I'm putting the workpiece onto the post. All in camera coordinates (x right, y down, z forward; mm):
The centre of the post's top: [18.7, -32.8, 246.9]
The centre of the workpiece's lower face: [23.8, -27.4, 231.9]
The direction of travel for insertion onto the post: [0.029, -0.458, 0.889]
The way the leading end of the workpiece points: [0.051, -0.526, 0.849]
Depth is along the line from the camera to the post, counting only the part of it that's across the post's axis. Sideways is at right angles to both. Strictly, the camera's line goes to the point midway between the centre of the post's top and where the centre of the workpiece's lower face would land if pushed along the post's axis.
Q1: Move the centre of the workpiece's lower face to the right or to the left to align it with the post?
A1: left
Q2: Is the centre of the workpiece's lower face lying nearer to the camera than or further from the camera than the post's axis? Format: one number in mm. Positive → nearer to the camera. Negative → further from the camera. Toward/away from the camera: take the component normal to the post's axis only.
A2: 1
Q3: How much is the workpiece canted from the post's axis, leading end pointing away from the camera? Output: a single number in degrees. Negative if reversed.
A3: -4
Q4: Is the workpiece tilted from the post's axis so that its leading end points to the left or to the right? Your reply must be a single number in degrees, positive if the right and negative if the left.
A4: 2
